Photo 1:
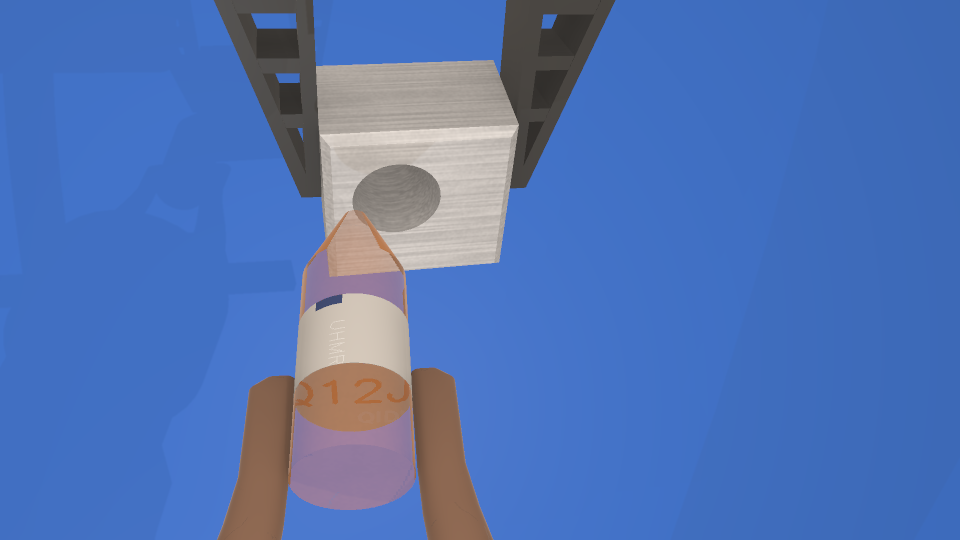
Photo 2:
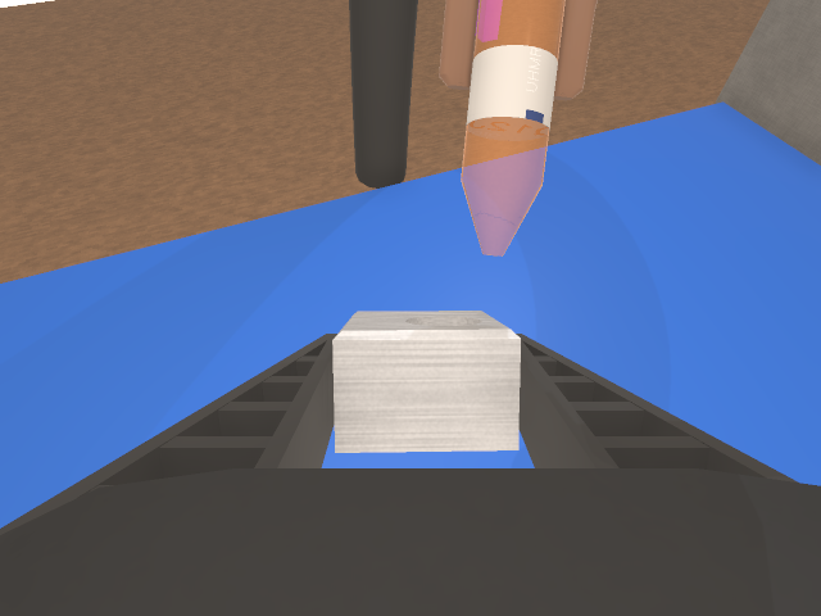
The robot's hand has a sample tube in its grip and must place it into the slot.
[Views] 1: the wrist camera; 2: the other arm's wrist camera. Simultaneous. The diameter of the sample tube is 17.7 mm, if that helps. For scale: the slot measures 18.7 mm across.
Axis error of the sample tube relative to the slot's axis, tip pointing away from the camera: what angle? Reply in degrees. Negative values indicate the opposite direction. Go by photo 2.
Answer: -1

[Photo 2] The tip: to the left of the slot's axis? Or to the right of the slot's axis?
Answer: Right

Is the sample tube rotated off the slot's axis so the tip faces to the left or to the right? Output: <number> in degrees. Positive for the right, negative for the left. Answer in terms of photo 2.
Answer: -6

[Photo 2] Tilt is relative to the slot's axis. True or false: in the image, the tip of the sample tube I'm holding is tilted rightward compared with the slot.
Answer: False

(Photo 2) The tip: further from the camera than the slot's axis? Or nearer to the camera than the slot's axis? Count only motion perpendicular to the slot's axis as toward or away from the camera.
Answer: Nearer

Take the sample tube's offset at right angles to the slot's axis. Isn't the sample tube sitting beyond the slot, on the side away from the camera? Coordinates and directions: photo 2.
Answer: No
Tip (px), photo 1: [355, 218]
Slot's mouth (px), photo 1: [397, 199]
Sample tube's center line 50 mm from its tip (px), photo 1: [353, 452]
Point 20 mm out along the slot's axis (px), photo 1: [410, 266]
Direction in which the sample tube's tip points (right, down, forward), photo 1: [-0.10, -0.71, 0.69]
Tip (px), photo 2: [492, 255]
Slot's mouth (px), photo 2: [443, 320]
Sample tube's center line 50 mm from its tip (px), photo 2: [519, 18]
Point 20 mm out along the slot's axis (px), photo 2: [443, 238]
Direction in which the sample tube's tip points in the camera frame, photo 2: [-0.10, 0.99, 0.10]
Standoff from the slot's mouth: 16 mm
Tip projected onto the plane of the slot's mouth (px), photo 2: [491, 326]
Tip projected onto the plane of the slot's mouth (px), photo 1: [347, 165]

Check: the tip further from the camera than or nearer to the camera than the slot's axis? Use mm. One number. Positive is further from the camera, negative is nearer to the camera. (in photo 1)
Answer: -11

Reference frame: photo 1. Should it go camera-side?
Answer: No.
